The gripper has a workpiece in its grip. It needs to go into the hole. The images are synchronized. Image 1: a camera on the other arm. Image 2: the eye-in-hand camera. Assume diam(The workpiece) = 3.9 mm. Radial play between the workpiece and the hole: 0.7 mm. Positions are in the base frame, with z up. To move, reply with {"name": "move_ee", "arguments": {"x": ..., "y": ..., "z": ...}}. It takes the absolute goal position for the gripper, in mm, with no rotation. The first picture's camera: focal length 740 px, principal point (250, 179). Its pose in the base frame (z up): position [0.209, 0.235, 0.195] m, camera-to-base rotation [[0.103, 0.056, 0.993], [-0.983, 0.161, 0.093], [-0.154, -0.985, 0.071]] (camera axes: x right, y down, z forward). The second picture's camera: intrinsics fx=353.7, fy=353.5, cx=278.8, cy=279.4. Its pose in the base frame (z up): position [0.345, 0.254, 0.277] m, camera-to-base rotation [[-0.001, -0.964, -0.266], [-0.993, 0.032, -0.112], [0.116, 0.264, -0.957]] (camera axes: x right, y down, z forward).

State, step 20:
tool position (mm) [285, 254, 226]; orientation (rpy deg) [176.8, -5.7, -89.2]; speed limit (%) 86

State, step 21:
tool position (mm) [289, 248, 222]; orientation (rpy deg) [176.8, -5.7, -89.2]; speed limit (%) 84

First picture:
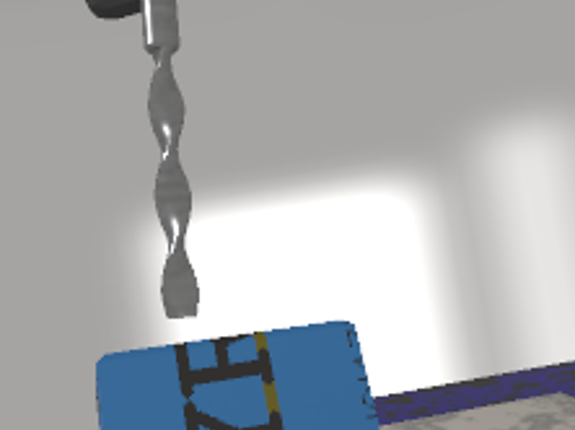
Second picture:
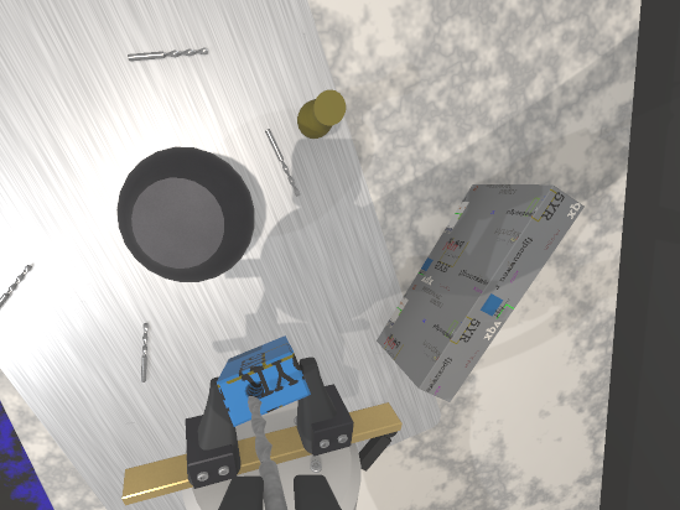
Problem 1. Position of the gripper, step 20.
[285, 254, 226]

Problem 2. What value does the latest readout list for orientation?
[176.8, -5.7, -89.2]

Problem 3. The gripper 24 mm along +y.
{"name": "move_ee", "arguments": {"x": 289, "y": 272, "z": 222}}

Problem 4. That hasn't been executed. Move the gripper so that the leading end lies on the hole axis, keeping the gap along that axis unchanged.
{"name": "move_ee", "arguments": {"x": 290, "y": 248, "z": 222}}
